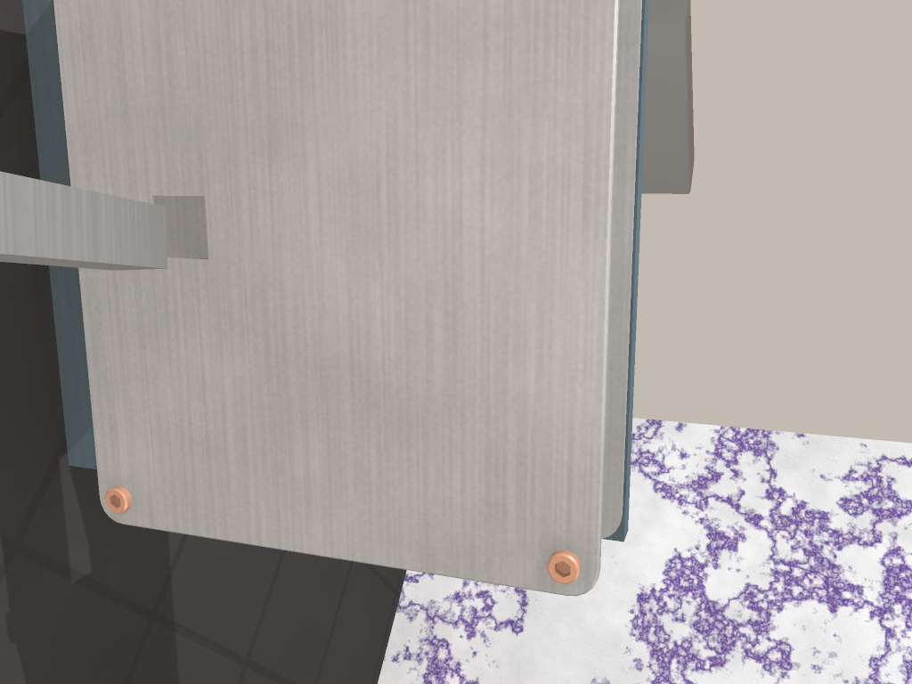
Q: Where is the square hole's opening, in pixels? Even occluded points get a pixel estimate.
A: (180, 227)
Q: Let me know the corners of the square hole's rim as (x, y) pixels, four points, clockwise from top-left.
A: (152, 195), (204, 196), (208, 259), (156, 257)
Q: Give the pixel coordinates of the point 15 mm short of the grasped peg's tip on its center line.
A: (75, 229)
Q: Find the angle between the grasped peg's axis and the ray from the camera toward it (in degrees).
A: 34
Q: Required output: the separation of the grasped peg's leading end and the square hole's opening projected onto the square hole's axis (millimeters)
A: 16
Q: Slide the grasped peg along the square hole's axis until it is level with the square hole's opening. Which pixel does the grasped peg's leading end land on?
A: (201, 231)
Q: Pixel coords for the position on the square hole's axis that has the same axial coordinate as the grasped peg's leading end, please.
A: (116, 233)
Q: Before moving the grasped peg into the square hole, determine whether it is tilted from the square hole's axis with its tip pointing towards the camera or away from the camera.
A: Away
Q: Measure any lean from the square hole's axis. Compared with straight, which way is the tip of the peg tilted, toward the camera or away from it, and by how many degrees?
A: Away from the camera, 7°
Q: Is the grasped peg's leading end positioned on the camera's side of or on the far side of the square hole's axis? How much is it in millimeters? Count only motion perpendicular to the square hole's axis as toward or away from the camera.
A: 4 mm to the camera's side
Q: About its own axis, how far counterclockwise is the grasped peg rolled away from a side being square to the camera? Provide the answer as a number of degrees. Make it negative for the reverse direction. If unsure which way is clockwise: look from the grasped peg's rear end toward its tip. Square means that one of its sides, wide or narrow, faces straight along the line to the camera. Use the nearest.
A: 9
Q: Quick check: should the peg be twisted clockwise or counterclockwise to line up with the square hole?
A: clockwise
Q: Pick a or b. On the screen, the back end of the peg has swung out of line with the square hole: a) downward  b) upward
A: b
